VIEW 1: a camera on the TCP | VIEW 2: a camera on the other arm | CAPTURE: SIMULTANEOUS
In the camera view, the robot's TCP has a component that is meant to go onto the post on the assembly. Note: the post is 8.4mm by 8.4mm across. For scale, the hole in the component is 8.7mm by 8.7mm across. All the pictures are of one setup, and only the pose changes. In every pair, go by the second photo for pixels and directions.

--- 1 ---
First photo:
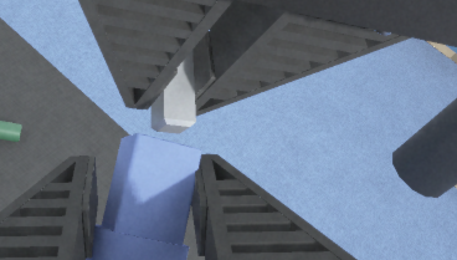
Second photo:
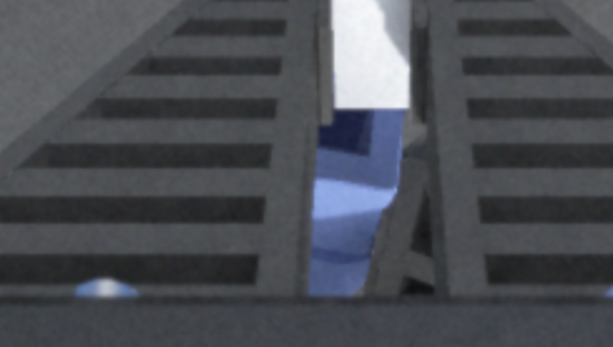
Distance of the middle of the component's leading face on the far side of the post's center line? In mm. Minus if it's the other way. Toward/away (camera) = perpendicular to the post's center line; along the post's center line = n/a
-1.2

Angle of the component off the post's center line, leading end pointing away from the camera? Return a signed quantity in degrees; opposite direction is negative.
-13

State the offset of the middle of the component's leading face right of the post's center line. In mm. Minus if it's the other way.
-4.1

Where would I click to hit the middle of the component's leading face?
x=338, y=116

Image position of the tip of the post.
x=371, y=85

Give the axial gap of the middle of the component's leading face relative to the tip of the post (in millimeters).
4.3 mm

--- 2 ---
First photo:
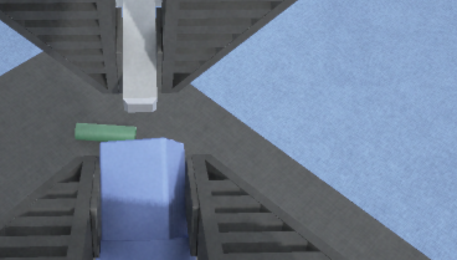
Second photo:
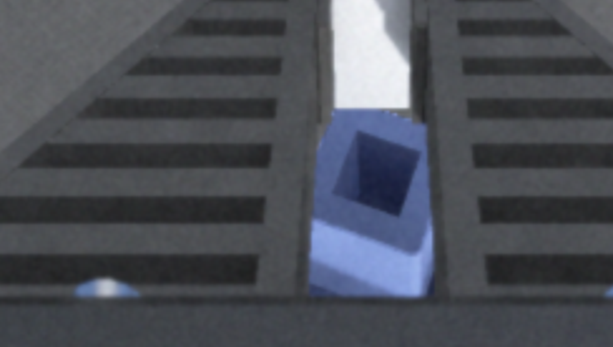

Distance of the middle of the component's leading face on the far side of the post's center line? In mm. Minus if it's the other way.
-4.6

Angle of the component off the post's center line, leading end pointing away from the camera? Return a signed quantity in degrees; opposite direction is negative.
-10

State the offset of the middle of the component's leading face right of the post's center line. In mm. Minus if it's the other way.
0.7

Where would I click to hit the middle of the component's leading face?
x=377, y=172

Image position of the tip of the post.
x=371, y=85

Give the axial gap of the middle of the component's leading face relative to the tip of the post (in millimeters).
10.6 mm

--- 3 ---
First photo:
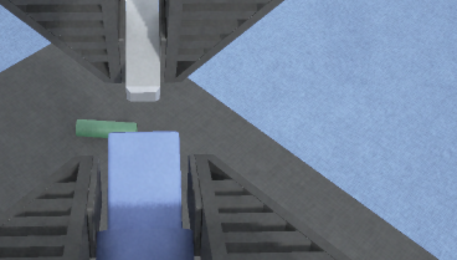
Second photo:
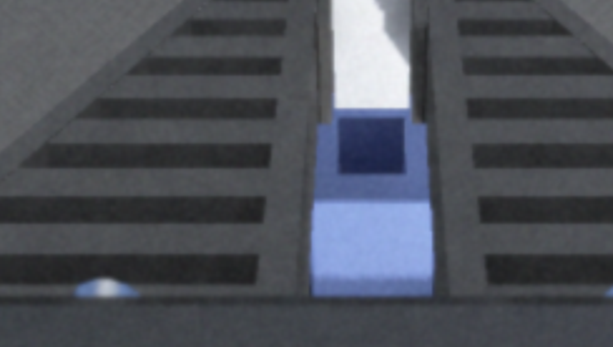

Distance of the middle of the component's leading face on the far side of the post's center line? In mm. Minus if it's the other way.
0.0

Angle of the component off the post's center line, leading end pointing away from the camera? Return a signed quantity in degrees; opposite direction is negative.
0

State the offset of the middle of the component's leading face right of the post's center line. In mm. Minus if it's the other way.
0.0

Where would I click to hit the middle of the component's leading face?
x=371, y=144

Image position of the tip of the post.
x=371, y=85

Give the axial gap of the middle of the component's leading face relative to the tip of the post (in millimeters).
11.5 mm

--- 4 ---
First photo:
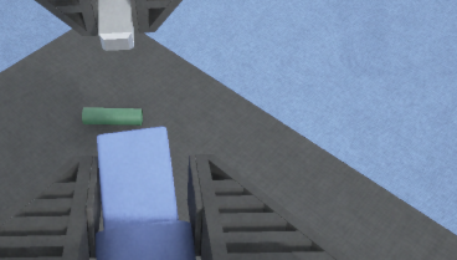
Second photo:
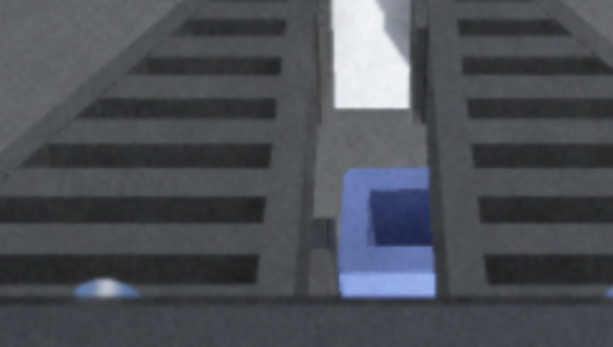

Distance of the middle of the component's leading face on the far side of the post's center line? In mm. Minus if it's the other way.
-0.2

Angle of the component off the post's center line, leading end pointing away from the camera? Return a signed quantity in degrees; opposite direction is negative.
2

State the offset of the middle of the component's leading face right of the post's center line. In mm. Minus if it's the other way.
3.8

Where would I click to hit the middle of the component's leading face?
x=400, y=217

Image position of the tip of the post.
x=371, y=85

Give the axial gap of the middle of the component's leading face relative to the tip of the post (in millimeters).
26.8 mm
